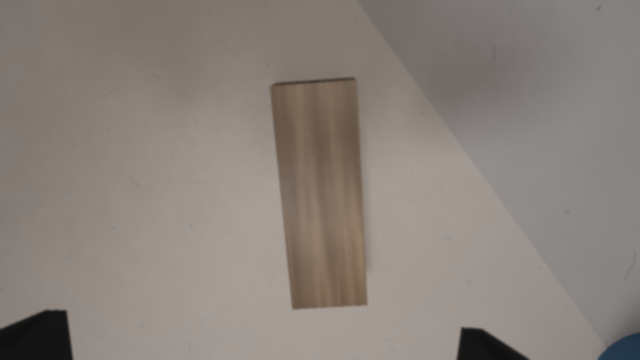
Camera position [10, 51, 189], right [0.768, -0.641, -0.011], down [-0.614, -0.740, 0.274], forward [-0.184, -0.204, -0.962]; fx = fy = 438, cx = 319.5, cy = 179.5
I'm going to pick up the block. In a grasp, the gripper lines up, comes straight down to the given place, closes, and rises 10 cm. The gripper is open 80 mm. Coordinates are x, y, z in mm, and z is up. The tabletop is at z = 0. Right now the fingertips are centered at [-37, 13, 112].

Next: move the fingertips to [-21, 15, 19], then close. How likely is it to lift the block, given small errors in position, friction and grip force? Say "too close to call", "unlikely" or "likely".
likely
